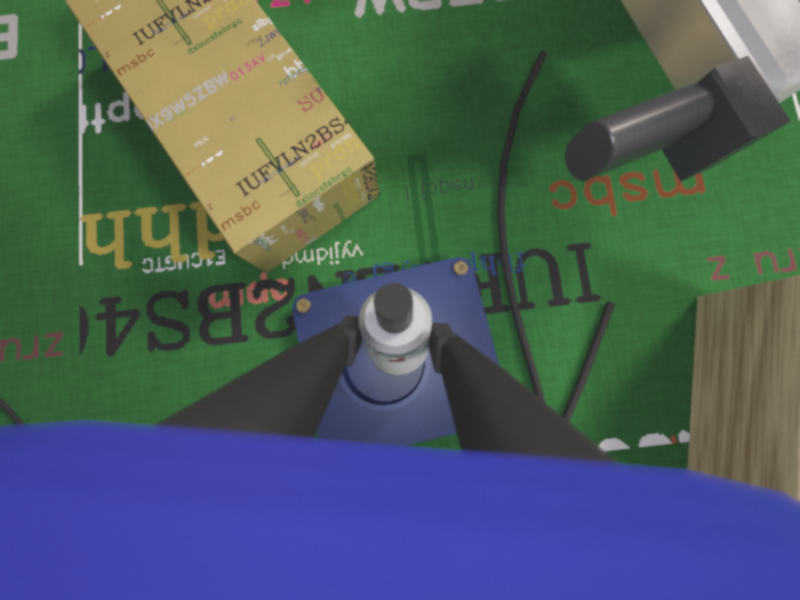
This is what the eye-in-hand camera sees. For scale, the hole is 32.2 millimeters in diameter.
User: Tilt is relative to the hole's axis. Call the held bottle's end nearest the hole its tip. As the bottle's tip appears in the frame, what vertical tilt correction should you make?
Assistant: Tip tilted up
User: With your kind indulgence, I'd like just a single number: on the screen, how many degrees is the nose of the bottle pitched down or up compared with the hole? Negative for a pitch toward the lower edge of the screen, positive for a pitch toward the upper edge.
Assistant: -16°
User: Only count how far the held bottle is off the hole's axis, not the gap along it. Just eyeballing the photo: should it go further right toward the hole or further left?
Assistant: It should go further left.
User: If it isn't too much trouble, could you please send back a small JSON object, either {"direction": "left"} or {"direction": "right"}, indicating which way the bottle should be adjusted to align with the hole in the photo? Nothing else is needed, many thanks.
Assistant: {"direction": "left"}
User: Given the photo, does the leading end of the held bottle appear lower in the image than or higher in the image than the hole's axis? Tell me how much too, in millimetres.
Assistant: higher, 5.6 mm
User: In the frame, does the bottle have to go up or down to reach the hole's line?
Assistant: It has to go down in the frame.
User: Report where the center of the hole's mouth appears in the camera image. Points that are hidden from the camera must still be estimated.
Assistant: (383, 362)
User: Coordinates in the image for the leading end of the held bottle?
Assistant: (398, 347)
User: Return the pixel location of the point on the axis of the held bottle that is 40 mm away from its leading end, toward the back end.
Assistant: (393, 305)
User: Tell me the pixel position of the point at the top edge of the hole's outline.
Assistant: (383, 320)
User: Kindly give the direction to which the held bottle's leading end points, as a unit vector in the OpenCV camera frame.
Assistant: [0.03, 0.41, 0.91]
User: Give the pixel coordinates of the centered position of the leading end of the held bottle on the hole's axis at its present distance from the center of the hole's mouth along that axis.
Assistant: (382, 362)
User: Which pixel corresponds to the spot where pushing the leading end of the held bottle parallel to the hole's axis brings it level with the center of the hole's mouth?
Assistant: (398, 347)
